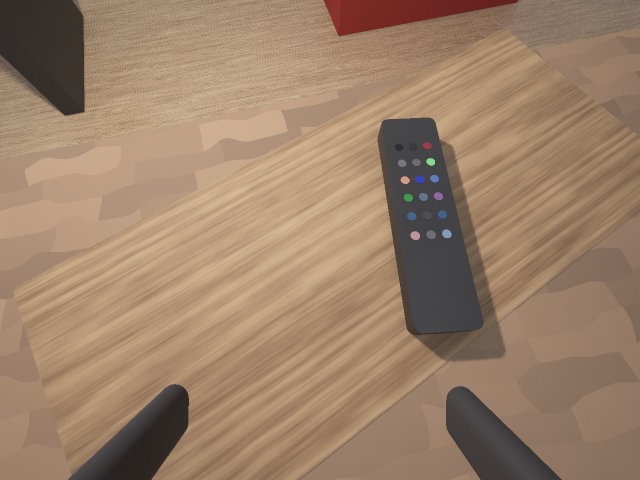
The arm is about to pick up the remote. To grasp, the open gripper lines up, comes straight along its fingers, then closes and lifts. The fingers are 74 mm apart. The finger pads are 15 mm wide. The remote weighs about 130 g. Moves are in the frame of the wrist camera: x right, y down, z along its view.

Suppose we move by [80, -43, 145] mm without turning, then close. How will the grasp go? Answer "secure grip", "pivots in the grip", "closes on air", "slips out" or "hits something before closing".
secure grip

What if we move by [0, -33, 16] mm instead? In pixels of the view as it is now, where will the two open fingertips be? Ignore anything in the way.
[208, 286] and [427, 288]

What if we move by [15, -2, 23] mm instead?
[256, 371] and [461, 372]

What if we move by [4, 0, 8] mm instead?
[211, 396] and [448, 398]
